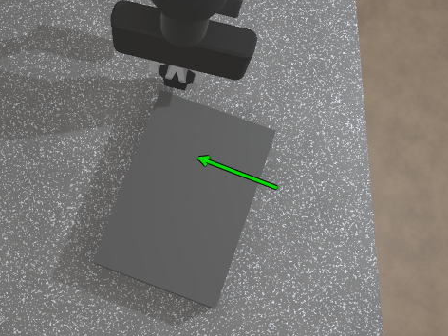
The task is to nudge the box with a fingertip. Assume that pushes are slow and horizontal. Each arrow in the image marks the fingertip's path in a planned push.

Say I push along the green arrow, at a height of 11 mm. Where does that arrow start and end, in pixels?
From (276, 187) to (199, 158)

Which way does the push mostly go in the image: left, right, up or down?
left

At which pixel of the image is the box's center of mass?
(185, 197)

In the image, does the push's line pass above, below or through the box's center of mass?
Above it

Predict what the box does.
It slides, and turns counterclockwise by about 30° (seen from above).
